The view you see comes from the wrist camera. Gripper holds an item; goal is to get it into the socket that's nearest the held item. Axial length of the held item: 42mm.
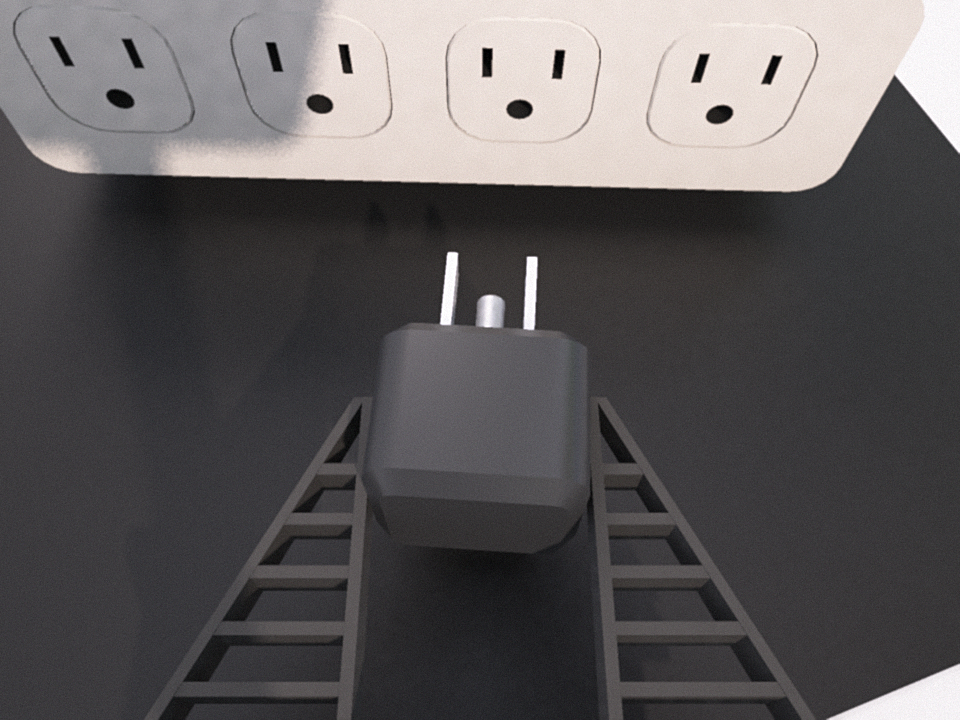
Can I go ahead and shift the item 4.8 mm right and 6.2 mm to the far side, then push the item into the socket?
No. That move goes the wrong way. Swing the item's rear end 2.5° right, pivoting on its leading end. Move the item 4.8 mm right and 6.2 mm to the near side. Then push it straight in.
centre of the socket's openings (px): (521, 85)
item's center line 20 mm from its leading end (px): (484, 388)
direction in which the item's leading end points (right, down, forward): [0.07, -0.88, 0.47]
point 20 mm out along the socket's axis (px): (521, 169)
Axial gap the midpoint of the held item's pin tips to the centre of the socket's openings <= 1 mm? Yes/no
no
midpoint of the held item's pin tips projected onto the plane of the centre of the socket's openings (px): (495, 110)
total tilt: 2.5°
